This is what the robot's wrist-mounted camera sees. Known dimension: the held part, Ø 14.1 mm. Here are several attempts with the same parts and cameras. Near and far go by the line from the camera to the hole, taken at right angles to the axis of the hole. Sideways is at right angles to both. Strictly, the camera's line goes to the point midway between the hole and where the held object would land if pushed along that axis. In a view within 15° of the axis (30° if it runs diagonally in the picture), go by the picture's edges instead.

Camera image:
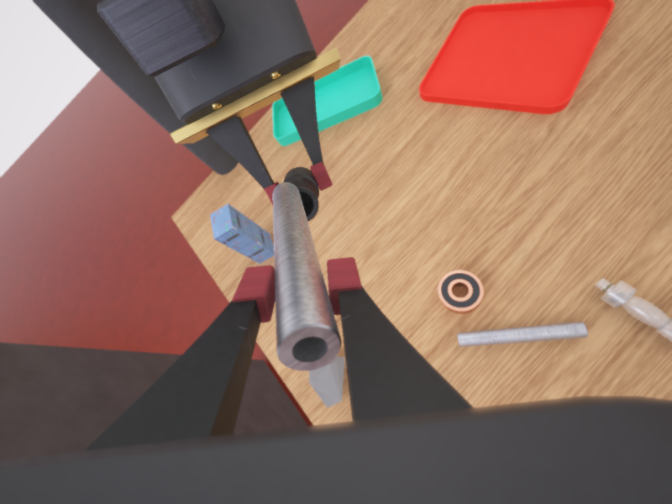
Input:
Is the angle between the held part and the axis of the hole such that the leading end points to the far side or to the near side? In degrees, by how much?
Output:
near side, 1.3°
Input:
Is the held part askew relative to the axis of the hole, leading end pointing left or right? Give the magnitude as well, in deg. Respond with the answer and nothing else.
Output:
left, 5.7°
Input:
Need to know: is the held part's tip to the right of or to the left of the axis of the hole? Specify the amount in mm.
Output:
left, 7.7 mm
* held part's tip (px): [286, 195]

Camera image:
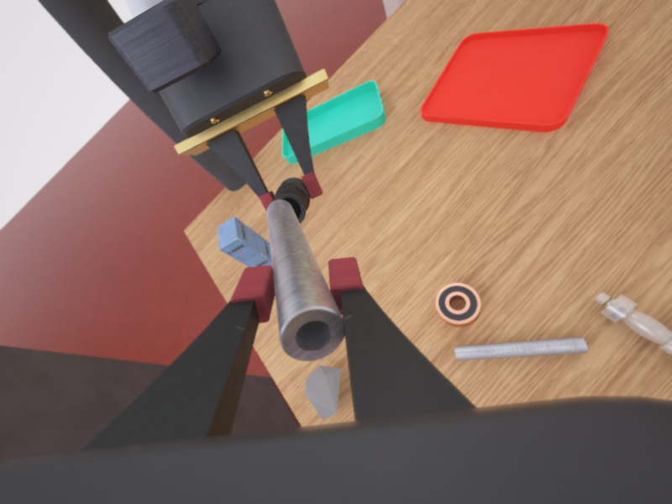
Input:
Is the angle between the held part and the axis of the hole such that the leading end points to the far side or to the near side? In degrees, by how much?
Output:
far side, 5.5°
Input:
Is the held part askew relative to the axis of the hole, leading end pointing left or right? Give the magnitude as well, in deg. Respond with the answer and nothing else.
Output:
left, 9.4°
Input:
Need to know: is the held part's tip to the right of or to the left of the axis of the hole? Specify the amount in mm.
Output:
left, 3.7 mm
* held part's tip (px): [280, 212]

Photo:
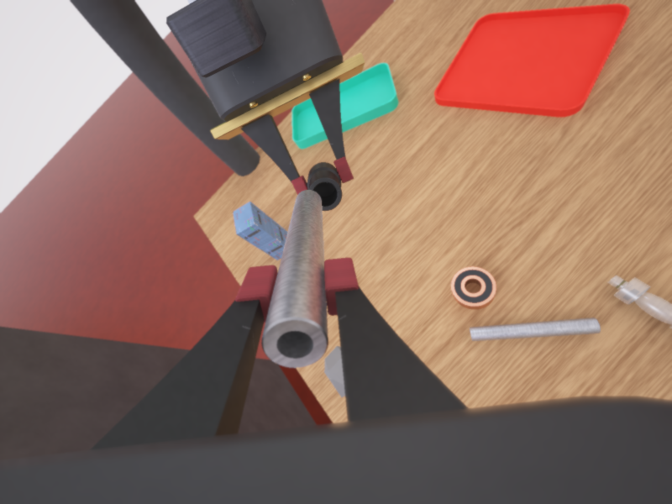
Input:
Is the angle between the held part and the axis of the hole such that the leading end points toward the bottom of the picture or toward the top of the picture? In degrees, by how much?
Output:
0.0°
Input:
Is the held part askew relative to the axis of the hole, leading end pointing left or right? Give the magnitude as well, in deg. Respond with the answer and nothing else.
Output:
0.0°
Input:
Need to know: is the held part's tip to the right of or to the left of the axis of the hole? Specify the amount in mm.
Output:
left, 9.3 mm
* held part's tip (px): [308, 202]
